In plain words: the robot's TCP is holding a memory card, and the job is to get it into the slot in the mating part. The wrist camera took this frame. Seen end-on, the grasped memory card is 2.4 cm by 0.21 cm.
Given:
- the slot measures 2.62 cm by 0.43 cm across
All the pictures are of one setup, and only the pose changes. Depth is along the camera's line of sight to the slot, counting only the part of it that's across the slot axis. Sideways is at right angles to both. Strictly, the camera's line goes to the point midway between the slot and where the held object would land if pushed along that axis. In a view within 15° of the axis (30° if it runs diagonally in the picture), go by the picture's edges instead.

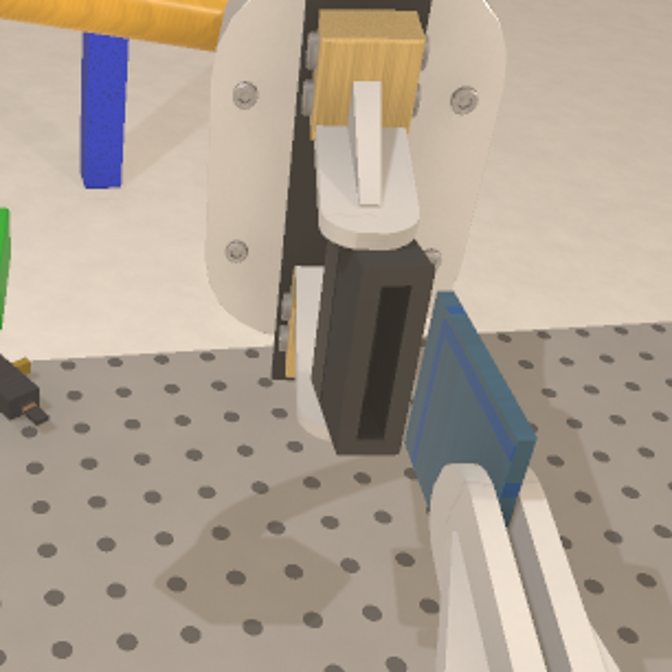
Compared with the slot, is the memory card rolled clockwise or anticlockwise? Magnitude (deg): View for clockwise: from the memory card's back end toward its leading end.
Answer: 0°
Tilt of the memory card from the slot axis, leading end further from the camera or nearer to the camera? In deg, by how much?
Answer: 1° nearer
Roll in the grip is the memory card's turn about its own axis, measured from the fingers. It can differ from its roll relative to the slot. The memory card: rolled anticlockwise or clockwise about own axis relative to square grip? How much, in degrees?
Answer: 0°
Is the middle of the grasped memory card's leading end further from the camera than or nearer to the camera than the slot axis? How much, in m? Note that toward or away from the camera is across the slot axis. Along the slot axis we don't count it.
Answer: 0.0039 m nearer
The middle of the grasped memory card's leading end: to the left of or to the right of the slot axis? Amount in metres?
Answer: 0.0052 m right

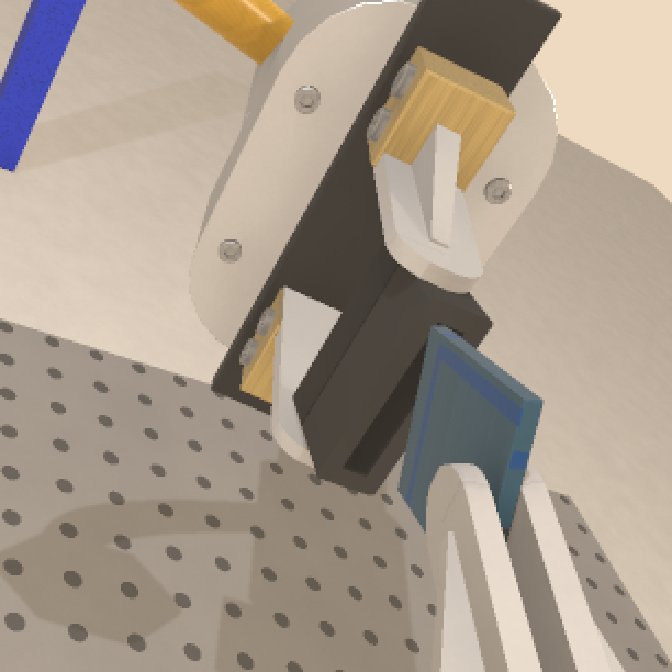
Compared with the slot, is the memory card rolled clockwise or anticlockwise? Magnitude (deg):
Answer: 18° anticlockwise
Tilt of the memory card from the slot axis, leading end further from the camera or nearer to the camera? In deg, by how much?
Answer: 12° further
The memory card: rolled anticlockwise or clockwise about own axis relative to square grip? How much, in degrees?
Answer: 5° clockwise
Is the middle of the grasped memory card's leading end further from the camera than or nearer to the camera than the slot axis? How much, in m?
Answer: 0.0013 m nearer
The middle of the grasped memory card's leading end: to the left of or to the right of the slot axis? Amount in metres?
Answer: 0.0021 m right

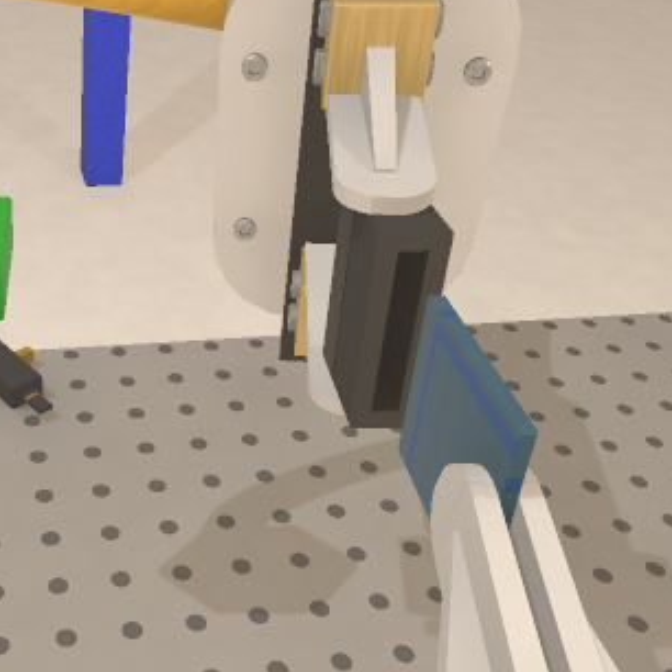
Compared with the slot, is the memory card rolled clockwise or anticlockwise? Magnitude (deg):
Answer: 0°
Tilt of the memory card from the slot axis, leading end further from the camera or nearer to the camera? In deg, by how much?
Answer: 0°
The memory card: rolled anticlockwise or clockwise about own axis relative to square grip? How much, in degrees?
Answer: 0°
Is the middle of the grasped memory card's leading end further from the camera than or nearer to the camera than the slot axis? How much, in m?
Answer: 0.0000 m
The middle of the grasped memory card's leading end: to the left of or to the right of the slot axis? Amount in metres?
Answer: 0.0000 m

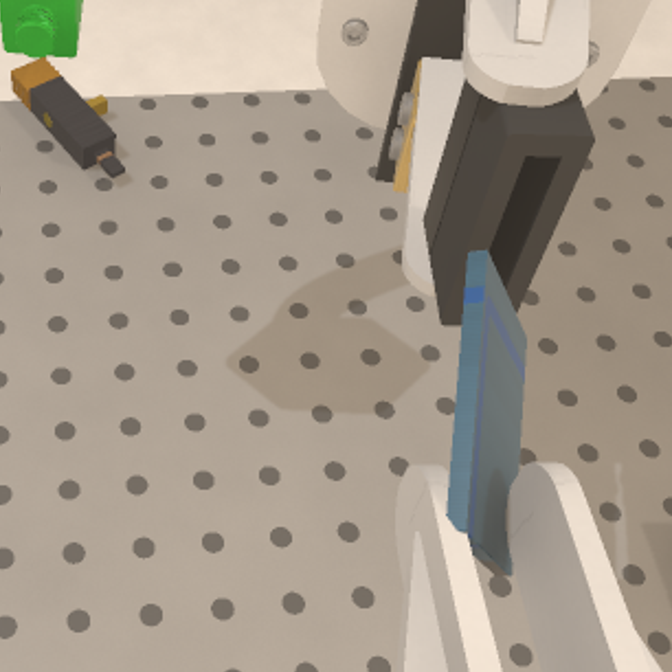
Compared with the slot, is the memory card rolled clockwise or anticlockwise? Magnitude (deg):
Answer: 29° anticlockwise
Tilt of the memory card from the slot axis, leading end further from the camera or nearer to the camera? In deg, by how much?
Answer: 17° nearer
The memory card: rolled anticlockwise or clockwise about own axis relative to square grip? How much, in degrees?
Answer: 32° anticlockwise
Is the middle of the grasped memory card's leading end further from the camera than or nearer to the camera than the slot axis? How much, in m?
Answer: 0.0048 m nearer
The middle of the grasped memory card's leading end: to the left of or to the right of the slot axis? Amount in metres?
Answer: 0.0025 m left

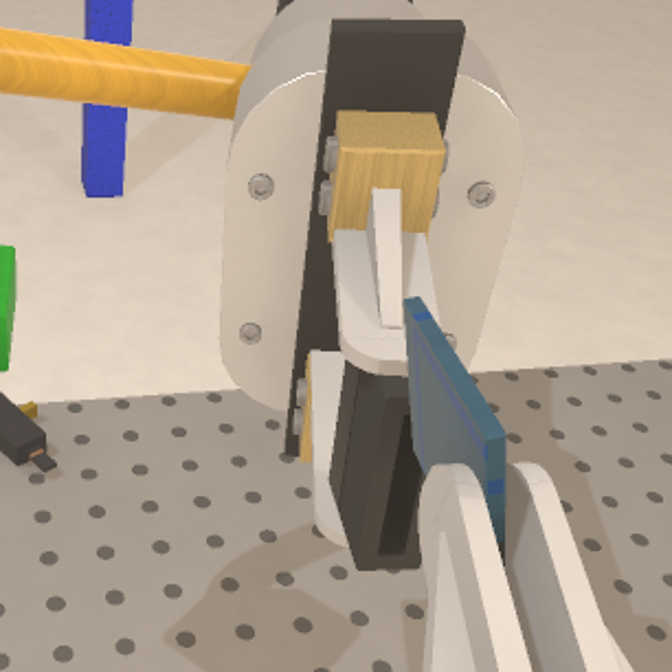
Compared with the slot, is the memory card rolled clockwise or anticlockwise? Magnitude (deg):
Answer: 13° anticlockwise
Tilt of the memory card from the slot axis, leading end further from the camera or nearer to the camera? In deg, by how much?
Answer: 0°
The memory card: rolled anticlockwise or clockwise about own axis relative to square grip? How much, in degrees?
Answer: 13° anticlockwise
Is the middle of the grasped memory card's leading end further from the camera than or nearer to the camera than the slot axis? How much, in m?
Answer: 0.0179 m nearer
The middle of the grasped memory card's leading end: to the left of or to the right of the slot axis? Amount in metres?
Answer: 0.0080 m right

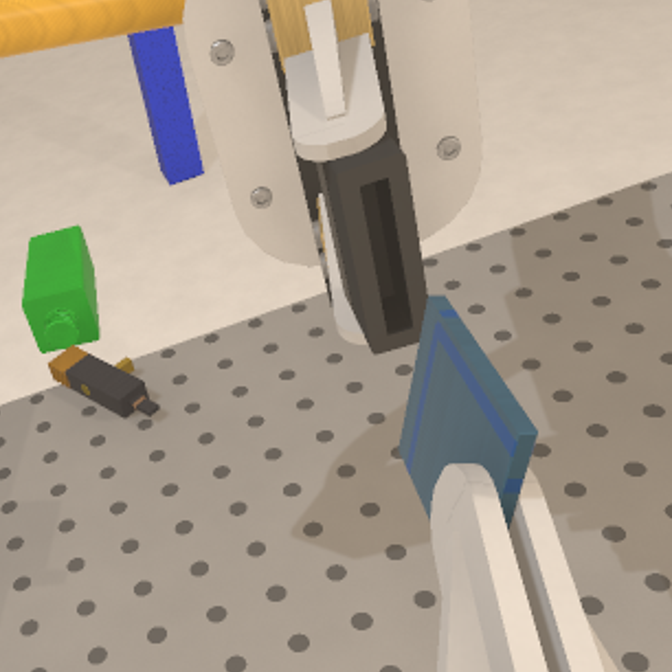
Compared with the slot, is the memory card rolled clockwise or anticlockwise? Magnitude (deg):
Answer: 18° clockwise
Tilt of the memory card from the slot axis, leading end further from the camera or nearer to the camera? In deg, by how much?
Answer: 0°
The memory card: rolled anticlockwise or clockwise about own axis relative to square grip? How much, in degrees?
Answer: 0°
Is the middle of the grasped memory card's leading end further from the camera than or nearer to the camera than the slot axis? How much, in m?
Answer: 0.0035 m further
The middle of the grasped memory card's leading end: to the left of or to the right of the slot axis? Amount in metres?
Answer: 0.0041 m left

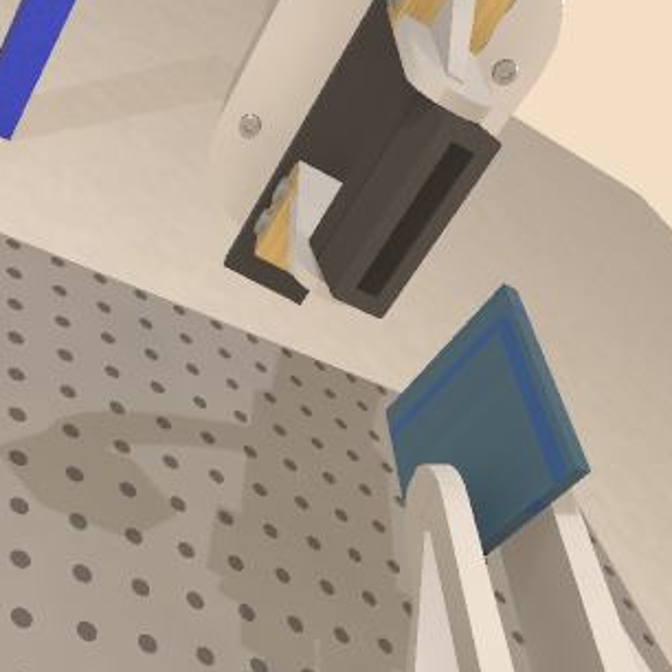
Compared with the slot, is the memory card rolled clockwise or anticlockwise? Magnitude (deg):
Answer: 0°
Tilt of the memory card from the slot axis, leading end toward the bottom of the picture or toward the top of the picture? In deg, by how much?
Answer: 10° up
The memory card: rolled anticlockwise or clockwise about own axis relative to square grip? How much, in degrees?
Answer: 26° clockwise
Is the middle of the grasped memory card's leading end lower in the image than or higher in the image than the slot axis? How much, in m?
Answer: 0.0057 m lower
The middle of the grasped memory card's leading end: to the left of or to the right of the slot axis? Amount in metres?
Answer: 0.0029 m left

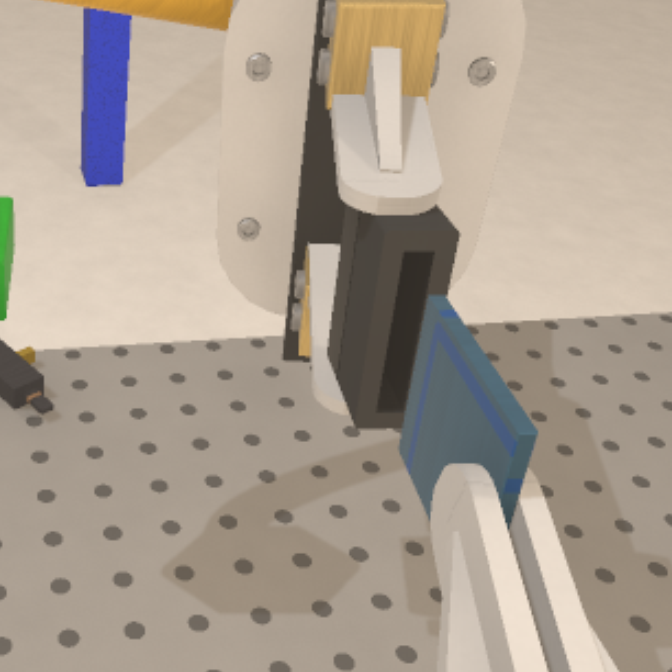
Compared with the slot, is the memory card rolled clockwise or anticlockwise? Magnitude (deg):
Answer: 0°
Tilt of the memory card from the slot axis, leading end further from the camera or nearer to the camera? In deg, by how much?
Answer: 0°
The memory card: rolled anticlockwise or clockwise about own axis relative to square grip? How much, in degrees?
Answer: 0°
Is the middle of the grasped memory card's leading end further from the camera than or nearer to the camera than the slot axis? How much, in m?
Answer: 0.0004 m nearer
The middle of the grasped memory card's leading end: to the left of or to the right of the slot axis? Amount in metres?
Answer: 0.0006 m left
